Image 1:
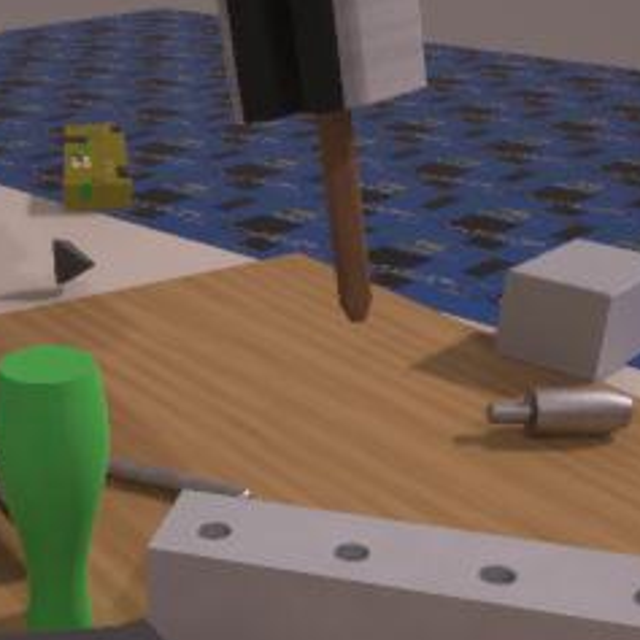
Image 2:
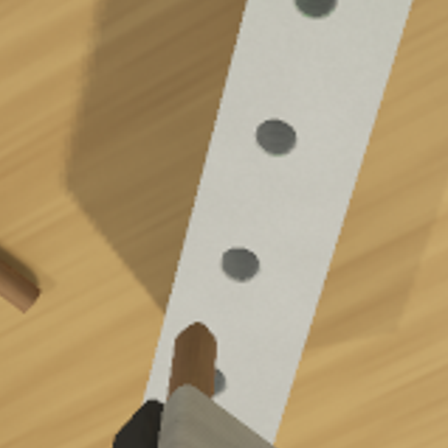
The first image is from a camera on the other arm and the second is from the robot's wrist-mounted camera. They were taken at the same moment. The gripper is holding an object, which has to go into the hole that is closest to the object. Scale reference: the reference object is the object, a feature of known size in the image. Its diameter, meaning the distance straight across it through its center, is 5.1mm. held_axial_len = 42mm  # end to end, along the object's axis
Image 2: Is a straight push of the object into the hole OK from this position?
Not yet. Swing the object's rear end 5 degrees left and 13 degrees away from the camera, pivoting on its tip. Shift the object 3.5 mm right and 1.9 mm away from the camera. Then guide it straight in.

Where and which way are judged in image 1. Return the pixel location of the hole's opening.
[350, 551]

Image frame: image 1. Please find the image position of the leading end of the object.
[358, 321]

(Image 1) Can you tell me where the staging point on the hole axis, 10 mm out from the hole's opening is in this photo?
[355, 501]

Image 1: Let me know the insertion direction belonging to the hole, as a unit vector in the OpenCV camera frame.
[0.01, 0.85, 0.53]

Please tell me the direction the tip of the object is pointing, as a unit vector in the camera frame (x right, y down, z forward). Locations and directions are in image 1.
[0.19, 0.90, 0.38]

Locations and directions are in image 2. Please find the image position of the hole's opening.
[275, 137]

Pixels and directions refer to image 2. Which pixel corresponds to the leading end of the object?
[197, 331]

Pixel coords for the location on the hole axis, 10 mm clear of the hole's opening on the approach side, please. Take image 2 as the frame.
[265, 179]

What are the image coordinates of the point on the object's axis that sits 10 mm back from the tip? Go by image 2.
[191, 381]

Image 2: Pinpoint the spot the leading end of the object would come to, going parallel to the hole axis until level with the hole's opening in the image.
[255, 121]

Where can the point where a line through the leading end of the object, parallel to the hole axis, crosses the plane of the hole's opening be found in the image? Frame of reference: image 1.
[336, 559]

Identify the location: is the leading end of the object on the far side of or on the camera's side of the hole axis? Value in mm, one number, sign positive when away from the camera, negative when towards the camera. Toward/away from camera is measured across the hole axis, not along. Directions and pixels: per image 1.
-3.2
